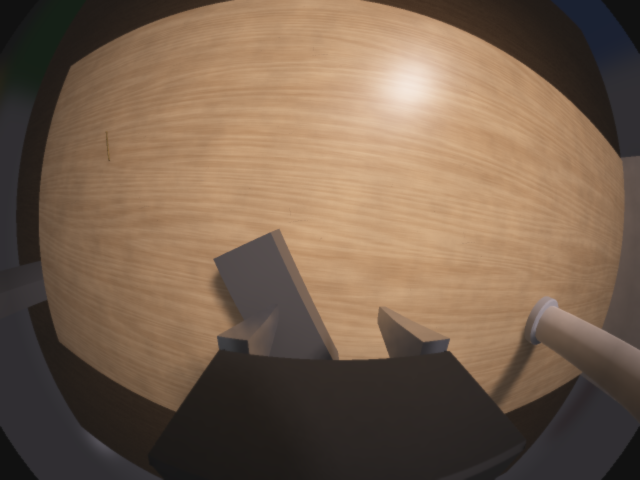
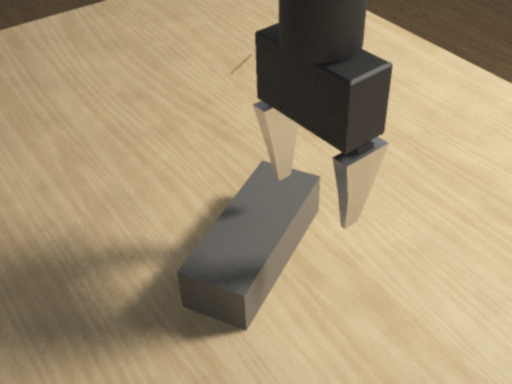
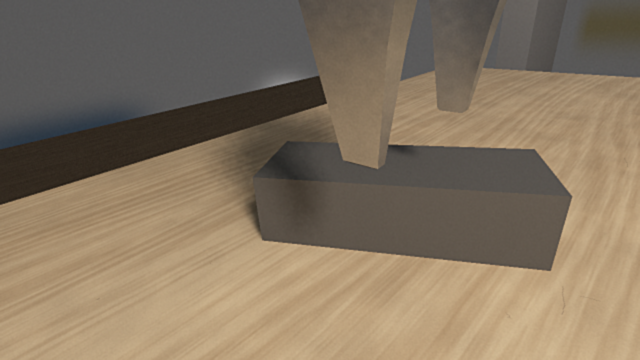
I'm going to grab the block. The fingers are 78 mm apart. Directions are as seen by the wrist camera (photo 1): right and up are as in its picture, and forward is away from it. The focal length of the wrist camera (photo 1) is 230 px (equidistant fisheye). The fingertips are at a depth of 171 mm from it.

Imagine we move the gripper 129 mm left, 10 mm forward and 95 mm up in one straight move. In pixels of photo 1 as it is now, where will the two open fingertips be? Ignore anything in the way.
(154, 199) and (222, 196)

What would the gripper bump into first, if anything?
Nothing
